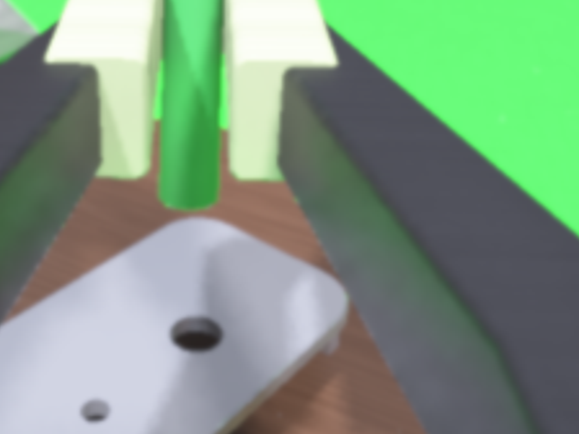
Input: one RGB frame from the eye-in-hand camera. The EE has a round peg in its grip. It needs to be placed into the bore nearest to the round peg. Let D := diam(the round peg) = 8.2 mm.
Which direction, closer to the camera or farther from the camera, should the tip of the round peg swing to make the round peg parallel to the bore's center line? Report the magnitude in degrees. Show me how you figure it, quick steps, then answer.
Tip at (188, 199)
20 mm back along its center line: (192, 58)
If it were straight, that would be at (190, 65)
The difference has a component of 9.7 px farther from the camera
At about 2.92 px/mm, that's 9.7 / 2.92 = 3.3 mm
Its back end leans asin(3.3 / 20) = 9° that way, so its tip points closer to the camera
Answer: farther, 9 deg

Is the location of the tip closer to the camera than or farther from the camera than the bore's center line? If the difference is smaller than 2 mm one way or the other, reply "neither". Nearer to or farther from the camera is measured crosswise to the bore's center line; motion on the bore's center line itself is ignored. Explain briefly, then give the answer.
Tip at (188, 199), bore at (196, 333)
Gap along the axis ≈ 26.8 mm
Pushed straight in, it lands at (187, 354)
Its miss has a component of 20.5 px closer to the camera
Scale that way ≈ 4.56 px/mm
Offset = 20.5 / 4.56 = 4.5 mm
Answer: closer

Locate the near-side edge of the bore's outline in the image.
(196, 352)

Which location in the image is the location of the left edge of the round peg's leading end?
(159, 198)

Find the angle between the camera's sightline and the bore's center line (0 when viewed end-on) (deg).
50 deg
